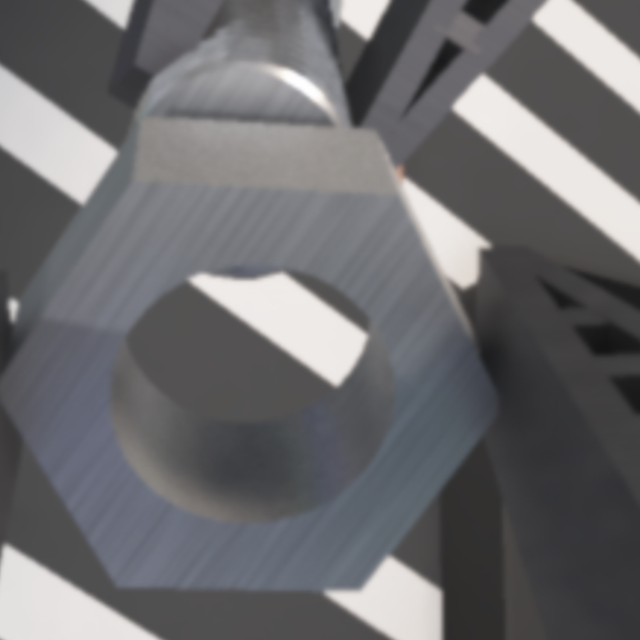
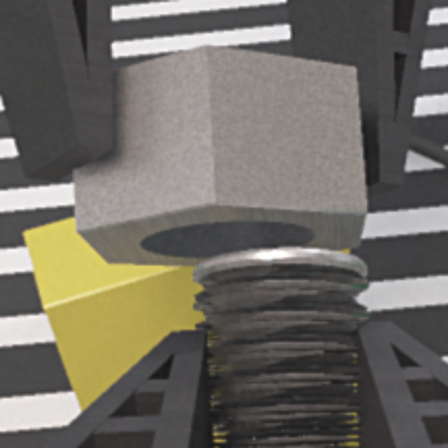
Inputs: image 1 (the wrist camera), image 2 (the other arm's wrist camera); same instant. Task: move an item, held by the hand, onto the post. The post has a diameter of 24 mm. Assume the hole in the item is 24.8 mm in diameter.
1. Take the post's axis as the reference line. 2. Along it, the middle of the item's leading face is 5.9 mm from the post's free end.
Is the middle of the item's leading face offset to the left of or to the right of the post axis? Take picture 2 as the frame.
Left

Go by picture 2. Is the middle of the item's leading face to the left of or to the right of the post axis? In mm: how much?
7 mm left

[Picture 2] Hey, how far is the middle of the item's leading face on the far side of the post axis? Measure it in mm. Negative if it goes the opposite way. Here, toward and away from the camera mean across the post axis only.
10

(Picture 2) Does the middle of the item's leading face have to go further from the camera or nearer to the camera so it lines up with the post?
Nearer

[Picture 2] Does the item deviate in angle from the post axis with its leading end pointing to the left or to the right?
Right

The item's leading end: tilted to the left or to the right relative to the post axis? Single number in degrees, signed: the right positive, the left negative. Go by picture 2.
2

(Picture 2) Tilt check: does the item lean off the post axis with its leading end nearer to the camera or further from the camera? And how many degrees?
1° further

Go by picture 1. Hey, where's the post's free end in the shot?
(239, 175)

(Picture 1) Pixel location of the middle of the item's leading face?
(247, 309)

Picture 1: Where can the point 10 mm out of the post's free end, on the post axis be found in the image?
(237, 206)

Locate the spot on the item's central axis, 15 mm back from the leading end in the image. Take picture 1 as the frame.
(251, 372)

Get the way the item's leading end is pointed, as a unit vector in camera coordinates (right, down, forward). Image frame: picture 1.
[-0.10, -0.34, 0.93]

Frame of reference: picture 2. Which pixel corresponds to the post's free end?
(280, 266)

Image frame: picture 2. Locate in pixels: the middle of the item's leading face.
(228, 241)

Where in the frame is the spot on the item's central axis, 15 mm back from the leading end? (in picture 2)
(222, 138)

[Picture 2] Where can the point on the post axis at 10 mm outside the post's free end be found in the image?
(278, 193)

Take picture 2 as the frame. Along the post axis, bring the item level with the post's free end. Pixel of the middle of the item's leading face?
(229, 282)

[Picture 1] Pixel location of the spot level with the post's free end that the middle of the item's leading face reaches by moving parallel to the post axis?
(248, 287)
